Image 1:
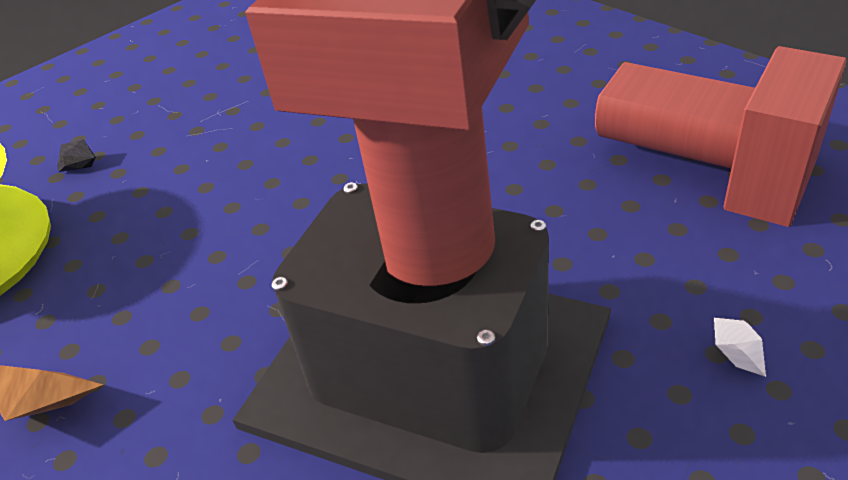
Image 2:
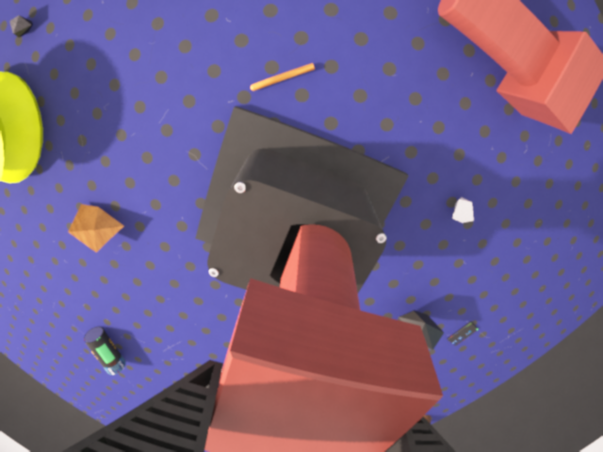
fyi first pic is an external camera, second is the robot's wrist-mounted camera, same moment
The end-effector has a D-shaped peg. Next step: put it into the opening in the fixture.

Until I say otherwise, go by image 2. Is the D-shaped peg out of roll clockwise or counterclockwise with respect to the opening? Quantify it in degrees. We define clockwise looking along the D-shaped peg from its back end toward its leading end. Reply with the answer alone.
2° counterclockwise
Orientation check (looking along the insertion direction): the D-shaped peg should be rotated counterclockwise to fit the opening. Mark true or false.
False
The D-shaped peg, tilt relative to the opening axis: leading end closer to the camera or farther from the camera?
farther
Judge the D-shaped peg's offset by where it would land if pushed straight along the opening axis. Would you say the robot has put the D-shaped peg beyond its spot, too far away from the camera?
No
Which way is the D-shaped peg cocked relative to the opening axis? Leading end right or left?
right
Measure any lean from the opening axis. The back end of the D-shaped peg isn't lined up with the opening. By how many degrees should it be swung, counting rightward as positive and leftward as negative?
+2°
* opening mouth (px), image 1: [420, 259]
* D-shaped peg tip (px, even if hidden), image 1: [436, 246]
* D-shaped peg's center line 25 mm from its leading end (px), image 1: [427, 189]
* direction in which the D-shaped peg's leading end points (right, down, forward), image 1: [0.13, 0.74, 0.66]
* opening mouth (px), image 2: [300, 258]
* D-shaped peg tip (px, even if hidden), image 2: [312, 258]
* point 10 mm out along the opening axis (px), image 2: [300, 269]
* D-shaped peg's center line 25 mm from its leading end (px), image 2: [311, 287]
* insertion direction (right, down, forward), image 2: [0.01, -0.47, 0.89]
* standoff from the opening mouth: 0.35 cm
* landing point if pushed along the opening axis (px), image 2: [312, 255]
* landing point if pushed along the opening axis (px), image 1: [437, 254]
